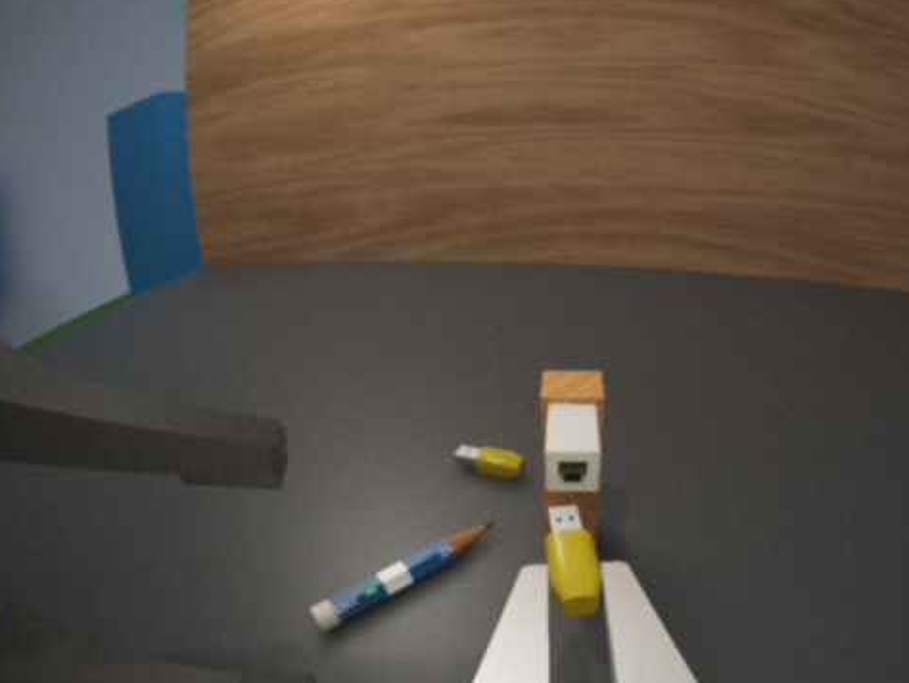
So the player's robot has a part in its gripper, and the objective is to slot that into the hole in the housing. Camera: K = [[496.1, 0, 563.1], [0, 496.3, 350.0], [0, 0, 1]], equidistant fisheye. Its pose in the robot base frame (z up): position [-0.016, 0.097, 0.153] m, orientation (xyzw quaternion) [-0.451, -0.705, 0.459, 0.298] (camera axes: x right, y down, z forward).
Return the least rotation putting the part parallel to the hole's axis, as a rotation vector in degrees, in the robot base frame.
[0, 1, -8]
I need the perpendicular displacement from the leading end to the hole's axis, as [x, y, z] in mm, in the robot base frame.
[-1.1, 2.5, 9.9]
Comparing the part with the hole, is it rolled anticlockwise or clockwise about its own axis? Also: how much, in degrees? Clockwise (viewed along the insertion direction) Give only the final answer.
anticlockwise, 2°
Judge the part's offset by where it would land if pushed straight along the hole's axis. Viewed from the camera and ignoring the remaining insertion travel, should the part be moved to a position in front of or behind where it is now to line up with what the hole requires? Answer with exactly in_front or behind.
in_front
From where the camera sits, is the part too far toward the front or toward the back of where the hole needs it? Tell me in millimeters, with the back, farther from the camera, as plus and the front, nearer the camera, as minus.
+9.9 mm
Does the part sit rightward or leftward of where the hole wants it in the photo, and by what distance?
Leftward, 2.8 mm
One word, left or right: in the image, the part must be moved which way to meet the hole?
right
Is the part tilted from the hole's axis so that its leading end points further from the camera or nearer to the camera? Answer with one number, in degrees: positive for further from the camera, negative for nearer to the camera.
1
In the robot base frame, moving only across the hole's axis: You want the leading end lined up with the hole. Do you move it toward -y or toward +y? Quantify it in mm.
+y, 2.5 mm
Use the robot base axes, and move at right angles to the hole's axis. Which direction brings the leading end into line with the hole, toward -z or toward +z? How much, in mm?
+z, 9.9 mm
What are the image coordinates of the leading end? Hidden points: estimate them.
[562, 515]
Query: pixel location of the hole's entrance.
[572, 472]
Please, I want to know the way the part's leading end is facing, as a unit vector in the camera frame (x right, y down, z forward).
[-0.13, -0.38, 0.91]
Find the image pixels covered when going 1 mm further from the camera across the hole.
2.7
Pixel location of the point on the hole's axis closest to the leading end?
[572, 489]
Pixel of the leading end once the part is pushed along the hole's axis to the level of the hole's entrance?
[563, 497]
